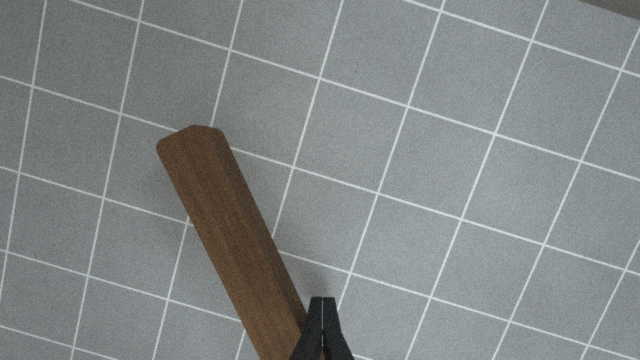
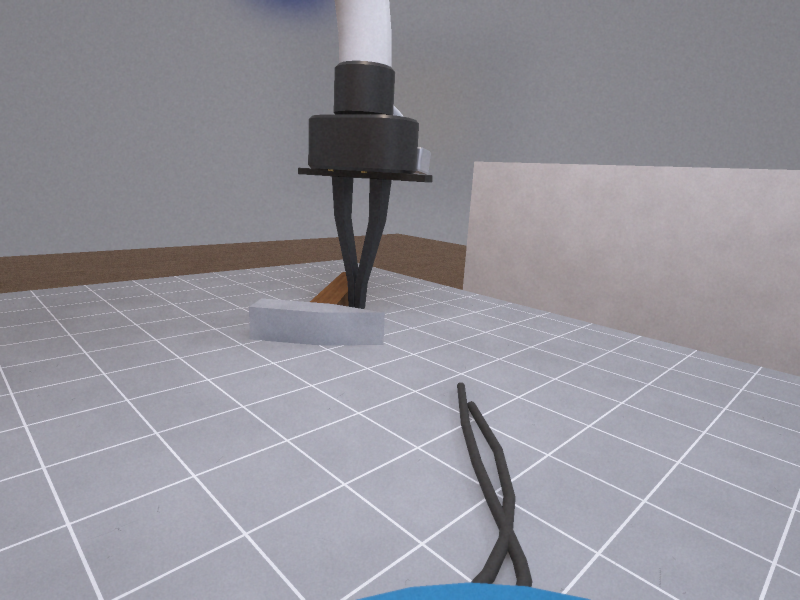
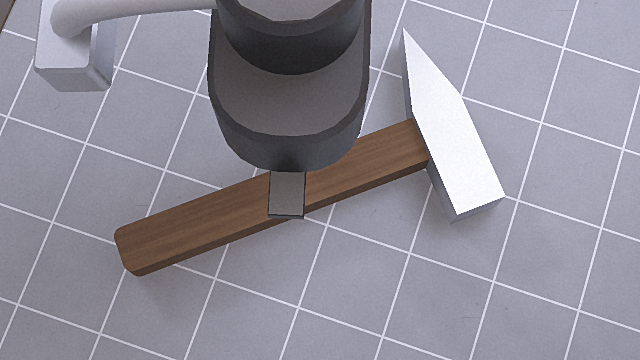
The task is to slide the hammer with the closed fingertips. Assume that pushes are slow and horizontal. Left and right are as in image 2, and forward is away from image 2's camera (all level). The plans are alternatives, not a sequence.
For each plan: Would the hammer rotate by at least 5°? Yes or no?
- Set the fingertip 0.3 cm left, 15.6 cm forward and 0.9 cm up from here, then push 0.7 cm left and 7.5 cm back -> No
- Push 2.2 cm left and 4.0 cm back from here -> Yes
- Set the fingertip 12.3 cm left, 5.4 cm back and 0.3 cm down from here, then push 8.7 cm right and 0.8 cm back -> No
